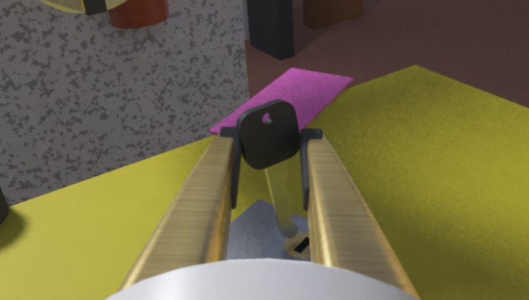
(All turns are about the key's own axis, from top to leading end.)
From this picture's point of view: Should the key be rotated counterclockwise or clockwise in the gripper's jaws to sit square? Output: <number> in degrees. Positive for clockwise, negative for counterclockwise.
28
